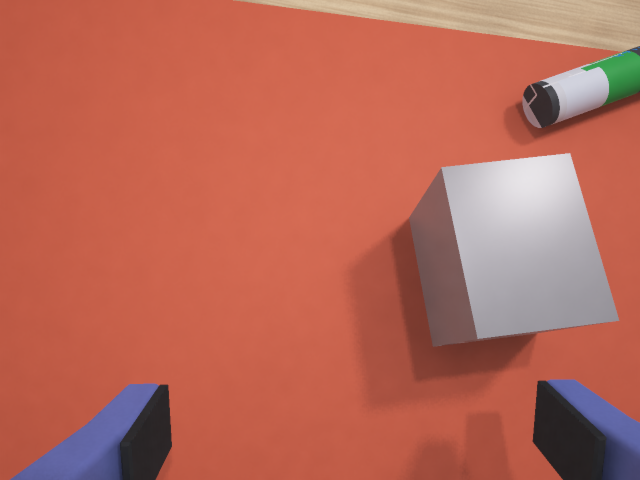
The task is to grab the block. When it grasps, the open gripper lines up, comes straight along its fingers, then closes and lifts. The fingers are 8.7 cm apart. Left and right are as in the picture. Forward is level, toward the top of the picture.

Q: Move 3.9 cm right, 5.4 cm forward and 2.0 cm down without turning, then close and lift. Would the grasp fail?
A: No.
